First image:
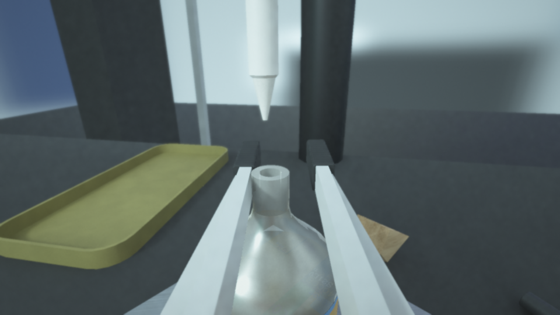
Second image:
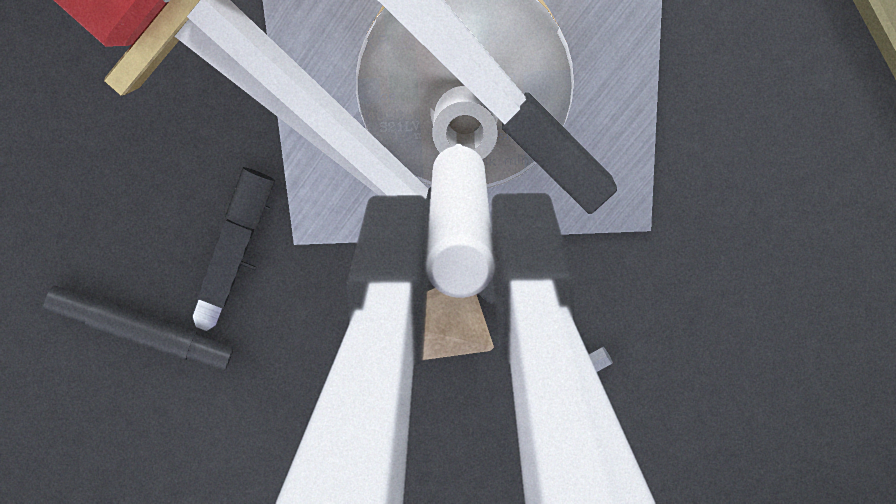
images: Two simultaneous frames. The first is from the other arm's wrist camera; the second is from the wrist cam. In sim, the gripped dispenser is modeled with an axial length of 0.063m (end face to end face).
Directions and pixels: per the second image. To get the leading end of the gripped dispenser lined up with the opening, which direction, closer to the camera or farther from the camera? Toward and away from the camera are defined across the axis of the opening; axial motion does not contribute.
Farther

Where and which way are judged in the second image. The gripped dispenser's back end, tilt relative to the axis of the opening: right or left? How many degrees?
0°
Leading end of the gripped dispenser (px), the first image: (265, 119)
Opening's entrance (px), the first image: (270, 172)
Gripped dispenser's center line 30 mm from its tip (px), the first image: (262, 30)
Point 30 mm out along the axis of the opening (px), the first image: (269, 98)
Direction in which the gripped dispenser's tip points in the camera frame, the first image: [0.01, 0.94, 0.34]
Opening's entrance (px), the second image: (464, 133)
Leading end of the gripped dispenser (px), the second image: (458, 147)
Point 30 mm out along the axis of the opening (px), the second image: (465, 173)
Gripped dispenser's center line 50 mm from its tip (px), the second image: (459, 236)
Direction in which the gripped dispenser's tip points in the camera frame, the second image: [0.01, -0.40, 0.92]
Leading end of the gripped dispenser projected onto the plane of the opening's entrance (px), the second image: (458, 119)
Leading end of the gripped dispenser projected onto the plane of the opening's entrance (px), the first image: (266, 175)

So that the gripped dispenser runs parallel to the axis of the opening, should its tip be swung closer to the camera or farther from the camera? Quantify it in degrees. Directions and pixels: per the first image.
0°

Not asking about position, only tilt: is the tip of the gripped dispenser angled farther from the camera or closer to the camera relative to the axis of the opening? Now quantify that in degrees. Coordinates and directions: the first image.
0°
